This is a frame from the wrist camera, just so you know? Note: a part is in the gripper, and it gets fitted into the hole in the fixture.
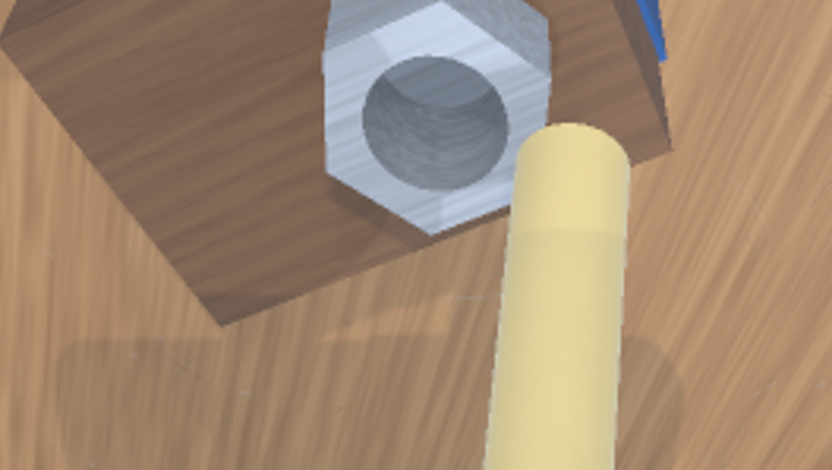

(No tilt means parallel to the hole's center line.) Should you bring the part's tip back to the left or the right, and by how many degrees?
The left, 5°
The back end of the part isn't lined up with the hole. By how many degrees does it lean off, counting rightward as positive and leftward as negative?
-5°
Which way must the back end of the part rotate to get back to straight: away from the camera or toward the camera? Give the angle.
Toward the camera, 13°
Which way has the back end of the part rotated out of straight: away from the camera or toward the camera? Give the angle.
Away from the camera, 13°
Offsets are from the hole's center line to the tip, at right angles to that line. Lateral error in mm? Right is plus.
15.8 mm
